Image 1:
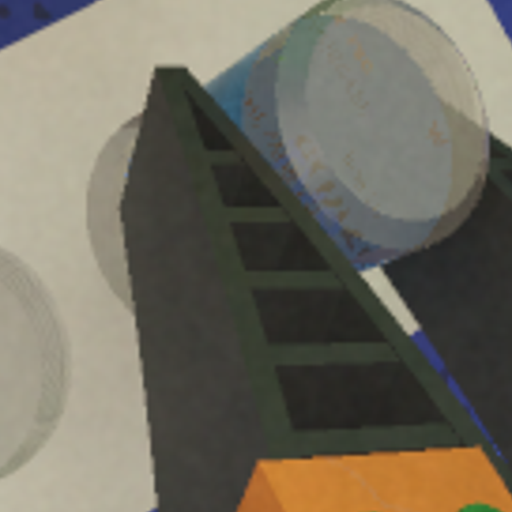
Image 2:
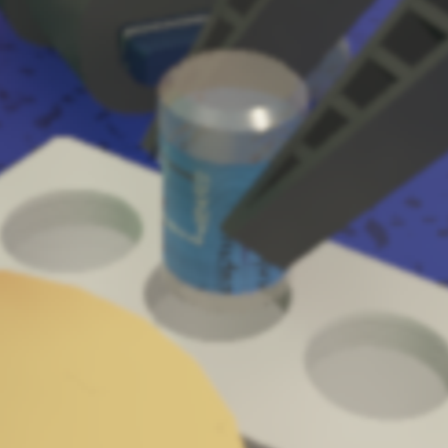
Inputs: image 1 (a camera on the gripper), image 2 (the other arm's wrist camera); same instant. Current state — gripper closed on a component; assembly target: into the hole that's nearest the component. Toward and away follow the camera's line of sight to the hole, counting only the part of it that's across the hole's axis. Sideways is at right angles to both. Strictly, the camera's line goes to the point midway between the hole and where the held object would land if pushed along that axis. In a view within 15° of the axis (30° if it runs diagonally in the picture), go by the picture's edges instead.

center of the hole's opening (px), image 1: (194, 220)
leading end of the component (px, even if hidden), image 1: (197, 218)
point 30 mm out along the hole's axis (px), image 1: (330, 148)
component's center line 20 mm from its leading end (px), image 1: (286, 172)
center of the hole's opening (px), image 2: (218, 292)
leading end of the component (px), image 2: (227, 278)
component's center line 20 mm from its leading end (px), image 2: (230, 187)
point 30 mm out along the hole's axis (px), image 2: (221, 154)
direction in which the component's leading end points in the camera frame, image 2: [-0.07, 0.78, 0.62]
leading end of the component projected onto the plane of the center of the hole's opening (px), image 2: (226, 296)
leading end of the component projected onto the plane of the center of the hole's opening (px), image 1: (181, 227)
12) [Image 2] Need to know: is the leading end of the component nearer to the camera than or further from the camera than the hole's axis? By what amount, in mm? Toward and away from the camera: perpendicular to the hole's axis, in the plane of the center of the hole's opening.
1 mm nearer
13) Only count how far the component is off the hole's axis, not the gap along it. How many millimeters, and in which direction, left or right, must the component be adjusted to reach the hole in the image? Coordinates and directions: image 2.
2 mm, left
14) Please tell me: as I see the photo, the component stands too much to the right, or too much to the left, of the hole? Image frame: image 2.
Too much to the right
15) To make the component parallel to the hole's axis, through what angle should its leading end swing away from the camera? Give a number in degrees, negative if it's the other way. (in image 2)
0
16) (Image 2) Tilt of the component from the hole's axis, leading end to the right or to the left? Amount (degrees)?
0°
